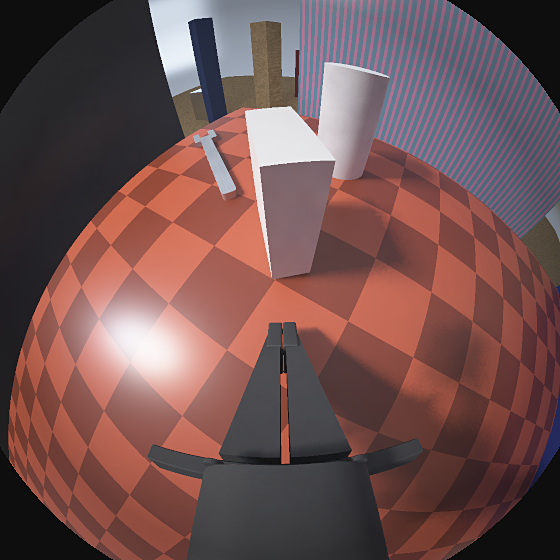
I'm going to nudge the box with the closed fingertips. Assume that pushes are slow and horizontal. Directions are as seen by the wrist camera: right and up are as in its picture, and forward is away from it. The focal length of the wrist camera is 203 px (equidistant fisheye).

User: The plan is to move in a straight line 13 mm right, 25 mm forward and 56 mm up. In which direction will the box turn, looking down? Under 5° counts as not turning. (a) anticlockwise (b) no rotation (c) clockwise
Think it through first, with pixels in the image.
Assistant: The push goes from (282, 336) to (301, 244).
In the image, it goes mostly up.
The center of mass is at (280, 194). Projected to the push's height, it's at (281, 228).
The push's line passes right of the center of mass.
Pushing up, right of the center of mass, turns it counterclockwise.
Answer: a

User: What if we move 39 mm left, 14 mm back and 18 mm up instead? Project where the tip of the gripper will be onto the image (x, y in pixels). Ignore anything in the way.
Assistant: (206, 307)

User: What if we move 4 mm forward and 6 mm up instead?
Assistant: (282, 325)
